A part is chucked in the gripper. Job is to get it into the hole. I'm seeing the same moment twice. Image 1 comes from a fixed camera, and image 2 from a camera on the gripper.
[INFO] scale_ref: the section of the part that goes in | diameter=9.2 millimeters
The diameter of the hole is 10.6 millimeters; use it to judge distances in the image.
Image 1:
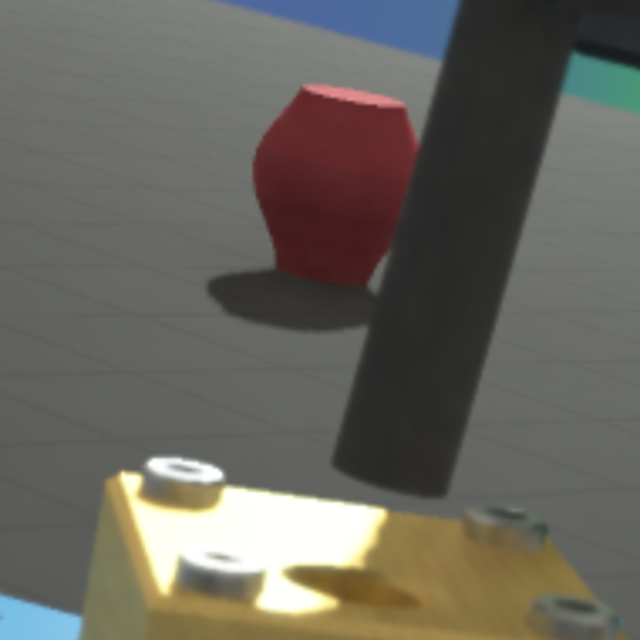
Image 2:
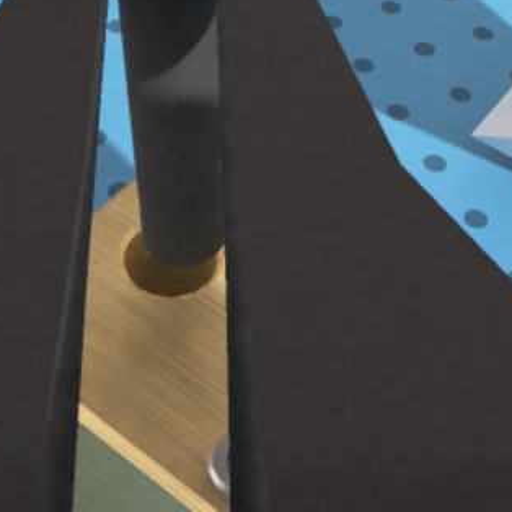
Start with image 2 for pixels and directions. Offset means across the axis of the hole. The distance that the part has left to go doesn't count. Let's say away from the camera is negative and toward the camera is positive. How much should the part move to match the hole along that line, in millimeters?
-3 mm
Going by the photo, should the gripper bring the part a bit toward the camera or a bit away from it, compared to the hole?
A bit away from the camera, 3 mm.
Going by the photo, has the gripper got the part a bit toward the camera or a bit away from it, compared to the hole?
A bit toward the camera, 3 mm.
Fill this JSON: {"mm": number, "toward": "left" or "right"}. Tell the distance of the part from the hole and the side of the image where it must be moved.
{"mm": 1, "toward": "left"}
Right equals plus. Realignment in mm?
-1 mm
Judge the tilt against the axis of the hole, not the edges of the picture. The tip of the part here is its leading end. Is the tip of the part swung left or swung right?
It's swung right.
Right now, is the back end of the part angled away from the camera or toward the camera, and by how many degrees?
Toward the camera, 3 degrees
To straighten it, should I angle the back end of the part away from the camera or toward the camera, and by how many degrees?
Away from the camera, 3 degrees
